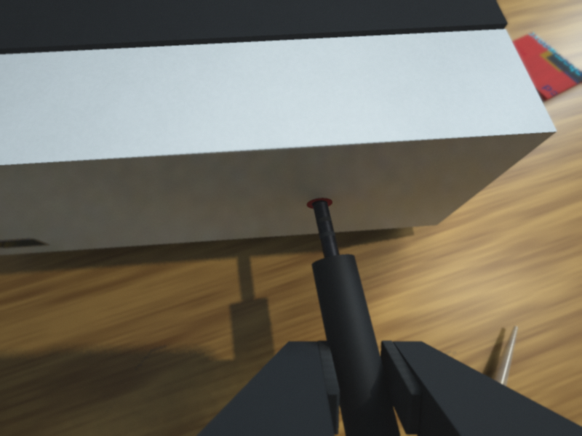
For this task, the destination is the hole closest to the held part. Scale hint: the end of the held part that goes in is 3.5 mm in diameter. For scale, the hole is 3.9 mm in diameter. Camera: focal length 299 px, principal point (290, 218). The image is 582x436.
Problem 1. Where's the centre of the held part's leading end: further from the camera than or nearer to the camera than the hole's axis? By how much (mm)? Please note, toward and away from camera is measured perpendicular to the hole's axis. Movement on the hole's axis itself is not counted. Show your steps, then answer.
Tip at (319, 203), hole at (319, 203)
Gap along the axis ≈ 1.3 mm
Pushed straight in, it lands at (319, 198)
Its miss has a component of 5.1 px nearer to the camera
Scale that way ≈ 1.73 px/mm
Offset = 5.1 / 1.73 = 2.9 mm
=> Nearer, 2.9 mm
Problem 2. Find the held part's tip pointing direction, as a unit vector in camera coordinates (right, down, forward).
[-0.17, -0.91, 0.37]
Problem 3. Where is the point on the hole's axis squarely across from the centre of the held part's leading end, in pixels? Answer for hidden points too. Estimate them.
(320, 208)
